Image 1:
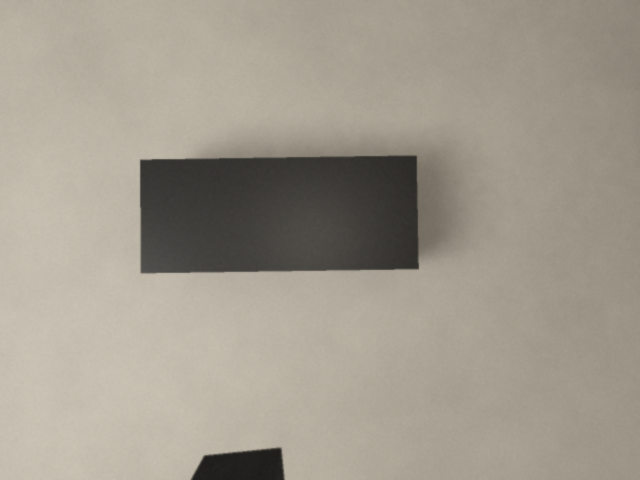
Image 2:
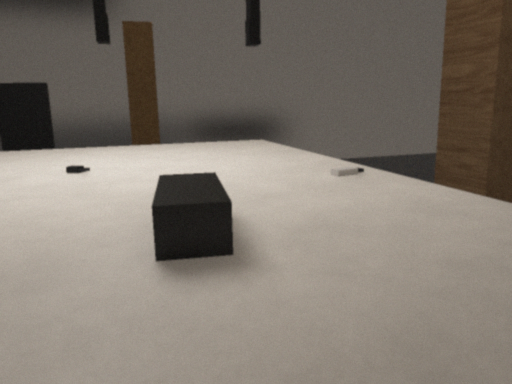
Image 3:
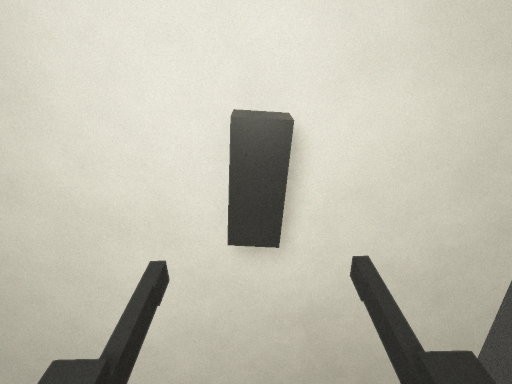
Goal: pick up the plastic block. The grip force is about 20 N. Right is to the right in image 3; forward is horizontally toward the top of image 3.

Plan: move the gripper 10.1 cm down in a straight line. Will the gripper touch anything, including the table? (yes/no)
no
